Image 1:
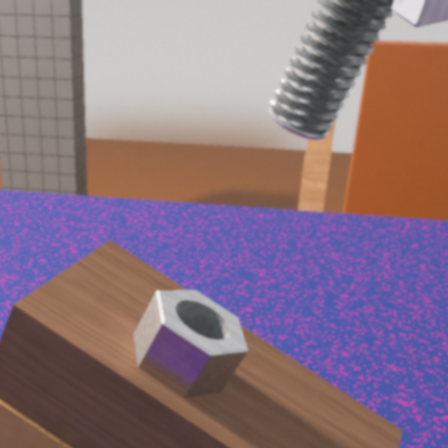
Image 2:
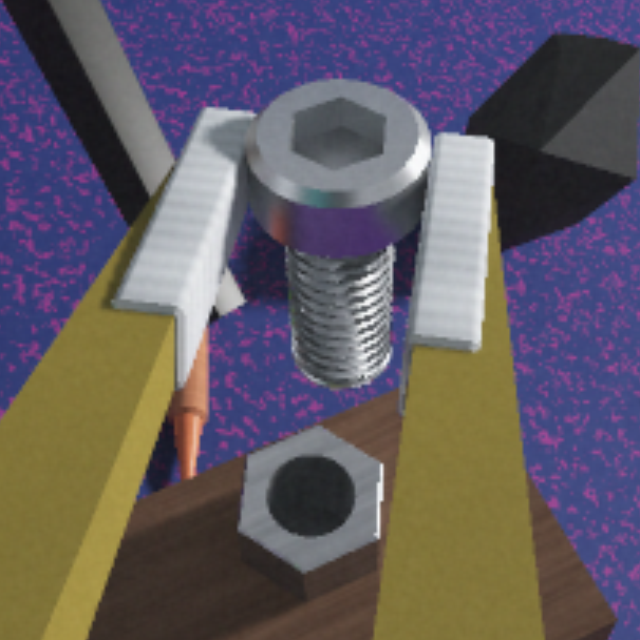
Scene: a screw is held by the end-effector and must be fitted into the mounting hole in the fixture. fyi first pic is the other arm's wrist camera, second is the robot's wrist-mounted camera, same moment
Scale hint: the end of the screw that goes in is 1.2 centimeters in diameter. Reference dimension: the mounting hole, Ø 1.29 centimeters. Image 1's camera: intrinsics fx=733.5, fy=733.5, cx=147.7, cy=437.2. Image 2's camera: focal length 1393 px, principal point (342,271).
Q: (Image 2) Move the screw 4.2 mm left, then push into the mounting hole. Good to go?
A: Not yet. Swing the screw's tail end 8 degrees to the near side, pivoting on its tip. Then make that move, and guide it straight in.
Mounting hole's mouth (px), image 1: (203,319)
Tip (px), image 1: (297,122)
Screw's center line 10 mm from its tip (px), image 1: (324,67)
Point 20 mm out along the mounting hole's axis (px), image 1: (250,240)
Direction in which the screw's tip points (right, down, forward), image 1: [-0.32, 0.63, 0.71]
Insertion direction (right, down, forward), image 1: [-0.41, 0.67, 0.61]
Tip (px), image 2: (341,352)
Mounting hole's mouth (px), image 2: (310,495)
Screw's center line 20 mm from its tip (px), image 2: (339,239)
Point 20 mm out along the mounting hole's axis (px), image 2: (308,432)
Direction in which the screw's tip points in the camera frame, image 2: [0.01, 0.66, 0.75]
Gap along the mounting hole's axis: 42.0 mm
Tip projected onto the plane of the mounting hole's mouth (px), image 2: (340,497)
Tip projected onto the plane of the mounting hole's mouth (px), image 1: (191,306)

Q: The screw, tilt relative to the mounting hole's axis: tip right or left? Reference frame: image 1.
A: Right

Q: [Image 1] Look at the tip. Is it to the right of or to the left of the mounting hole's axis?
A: Left

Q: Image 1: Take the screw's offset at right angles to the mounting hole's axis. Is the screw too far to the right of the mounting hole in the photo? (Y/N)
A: N
